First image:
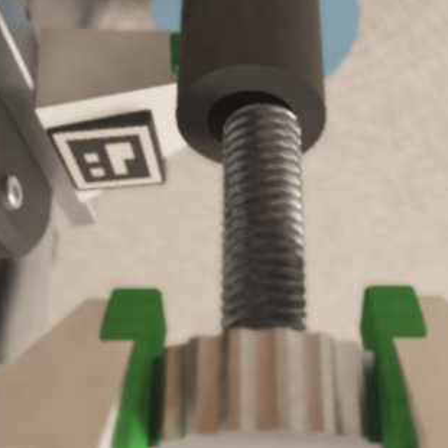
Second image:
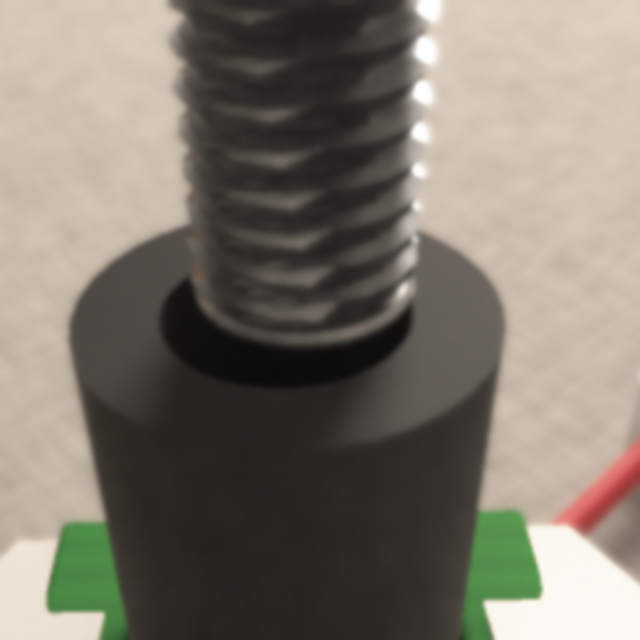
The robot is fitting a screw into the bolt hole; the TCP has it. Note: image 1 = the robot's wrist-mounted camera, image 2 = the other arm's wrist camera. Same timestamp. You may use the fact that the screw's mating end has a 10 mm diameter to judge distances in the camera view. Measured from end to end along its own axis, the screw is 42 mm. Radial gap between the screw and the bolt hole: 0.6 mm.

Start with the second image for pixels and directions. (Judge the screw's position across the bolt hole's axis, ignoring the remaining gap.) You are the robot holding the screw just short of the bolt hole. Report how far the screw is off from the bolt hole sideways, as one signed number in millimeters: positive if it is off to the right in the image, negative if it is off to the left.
+0.8 mm

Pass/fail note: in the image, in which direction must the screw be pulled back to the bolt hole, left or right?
Left

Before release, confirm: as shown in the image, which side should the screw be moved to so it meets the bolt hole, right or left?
Left

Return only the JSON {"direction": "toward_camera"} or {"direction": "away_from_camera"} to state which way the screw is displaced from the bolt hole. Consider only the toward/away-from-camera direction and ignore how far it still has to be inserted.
{"direction": "away_from_camera"}
